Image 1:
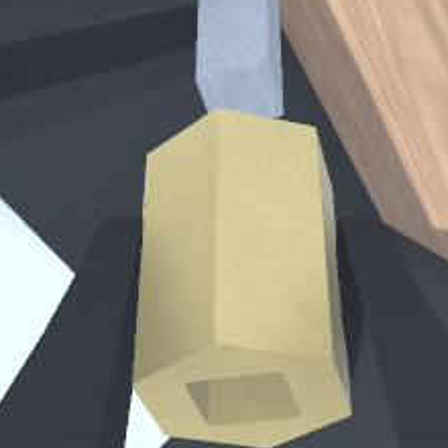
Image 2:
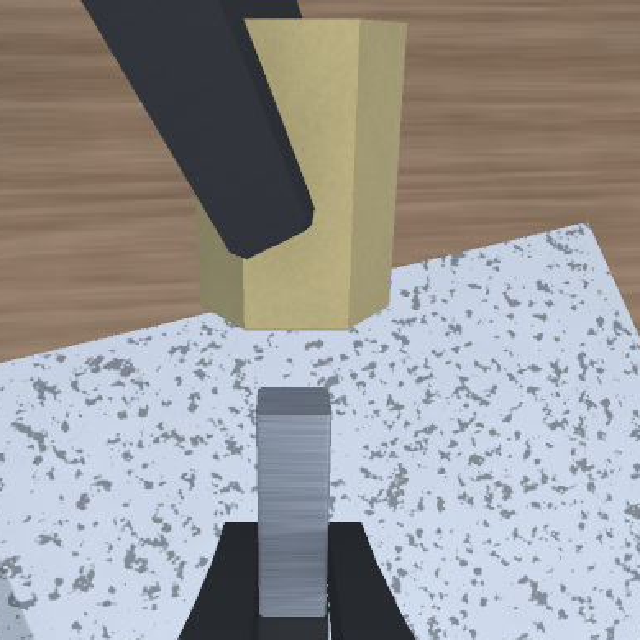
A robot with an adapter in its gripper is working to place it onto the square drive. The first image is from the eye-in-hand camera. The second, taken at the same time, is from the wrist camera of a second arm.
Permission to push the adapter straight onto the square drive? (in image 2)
Yes. It's lined up and straight, so push it straight on.
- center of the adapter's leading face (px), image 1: (241, 170)
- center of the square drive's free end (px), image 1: (240, 96)
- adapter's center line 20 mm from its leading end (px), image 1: (242, 275)
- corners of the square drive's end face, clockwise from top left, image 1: (194, 77), (269, 64), (284, 115), (213, 127)
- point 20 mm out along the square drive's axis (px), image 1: (241, 188)
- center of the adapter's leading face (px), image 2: (294, 307)
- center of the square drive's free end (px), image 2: (293, 400)
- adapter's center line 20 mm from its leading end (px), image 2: (295, 175)
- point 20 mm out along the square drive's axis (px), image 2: (294, 284)
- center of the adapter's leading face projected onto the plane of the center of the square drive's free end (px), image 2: (294, 400)
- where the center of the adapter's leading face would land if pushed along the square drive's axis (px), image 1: (240, 97)
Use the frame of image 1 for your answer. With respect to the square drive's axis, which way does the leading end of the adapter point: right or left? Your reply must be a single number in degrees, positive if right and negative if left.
0
